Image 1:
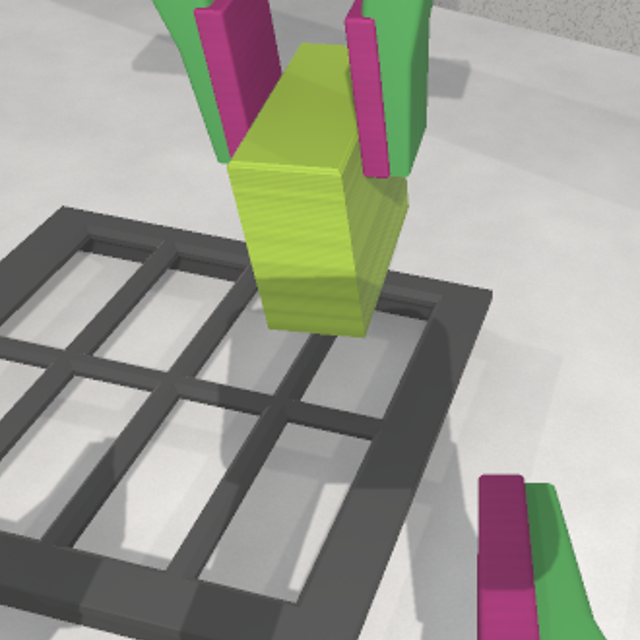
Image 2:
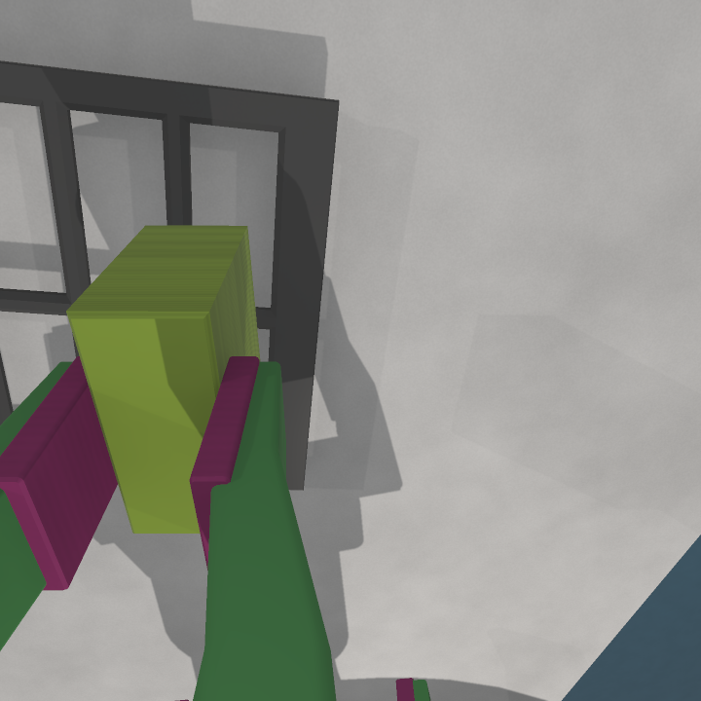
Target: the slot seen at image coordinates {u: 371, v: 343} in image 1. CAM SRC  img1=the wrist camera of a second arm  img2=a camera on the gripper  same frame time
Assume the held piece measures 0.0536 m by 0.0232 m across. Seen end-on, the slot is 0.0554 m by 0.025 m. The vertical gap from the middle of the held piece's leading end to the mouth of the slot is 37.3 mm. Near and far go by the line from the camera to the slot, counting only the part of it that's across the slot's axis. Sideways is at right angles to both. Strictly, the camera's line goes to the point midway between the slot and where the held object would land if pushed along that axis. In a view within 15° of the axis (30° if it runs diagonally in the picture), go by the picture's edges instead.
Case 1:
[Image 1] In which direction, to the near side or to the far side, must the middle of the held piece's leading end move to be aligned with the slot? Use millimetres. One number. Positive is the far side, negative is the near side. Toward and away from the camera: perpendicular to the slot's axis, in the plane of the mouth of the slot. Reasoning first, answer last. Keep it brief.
Image 1: leading end at (344, 266), slot at (371, 343)
Image 2: leading end at (212, 326), slot at (232, 226)
Let g be the gap along the axis, d the offset away from image 1's camera, and s the offset to the right in image 1
s ≈ -6.0 mm
In image 1 it looks 19.6 mm out along the axis: 0.77 g + 0.64 d + 0.01 s = 19.6
In image 2 it looks 25.0 mm out along the axis: 0.3 g - 0.7 d - 0.65 s = 25.0
Solving: g = 37.3 mm, d = -14.2 mm
Answer: 14.2
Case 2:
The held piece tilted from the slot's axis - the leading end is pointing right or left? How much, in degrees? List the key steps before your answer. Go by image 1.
Leading end at (344, 266)
30 mm back along its center line: (327, 158)
If it were straight, that would be at (336, 155)
The difference has a component of 9.1 px left
At about 4.44 px/mm, that's 9.1 / 4.44 = 2.0 mm
Its rear end leans asin(2.0 / 30) = 4° that way, so its leading end points right
Answer: right, 4 degrees
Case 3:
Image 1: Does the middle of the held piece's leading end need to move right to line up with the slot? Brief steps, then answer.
Leading end at (344, 266), slot at (371, 343)
Gap along the axis ≈ 37.3 mm
Pushed straight in, it lands at (352, 375)
Its miss has a component of 20.7 px left
Scale that way ≈ 3.44 px/mm
Offset = 20.7 / 3.44 = 6.0 mm
Answer: yes
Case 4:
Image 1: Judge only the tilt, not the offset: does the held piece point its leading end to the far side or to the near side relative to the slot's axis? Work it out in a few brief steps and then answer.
Leading end at (344, 266)
30 mm back along its center line: (327, 158)
If it were straight, that would be at (336, 155)
The difference has a component of 2.5 px to the near side
At about 2.18 px/mm, that's 2.5 / 2.18 = 1.1 mm
Its rear end leans asin(1.1 / 30) = 2° that way, so its leading end points to the far side
Answer: far side
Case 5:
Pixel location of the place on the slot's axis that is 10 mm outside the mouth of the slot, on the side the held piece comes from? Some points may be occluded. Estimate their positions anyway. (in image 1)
(369, 316)
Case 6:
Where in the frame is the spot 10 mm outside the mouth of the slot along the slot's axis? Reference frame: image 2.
(228, 236)
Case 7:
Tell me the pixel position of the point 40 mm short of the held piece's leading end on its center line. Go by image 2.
(170, 427)
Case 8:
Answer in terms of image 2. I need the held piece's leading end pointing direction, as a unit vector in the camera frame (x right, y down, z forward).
[-0.01, -0.53, 0.85]
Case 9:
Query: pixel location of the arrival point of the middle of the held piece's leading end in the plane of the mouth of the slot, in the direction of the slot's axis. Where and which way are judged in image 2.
(230, 274)
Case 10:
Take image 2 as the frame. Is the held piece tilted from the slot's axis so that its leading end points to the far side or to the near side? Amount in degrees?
near side, 4 degrees
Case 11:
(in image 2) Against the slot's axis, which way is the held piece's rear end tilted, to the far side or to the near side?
far side
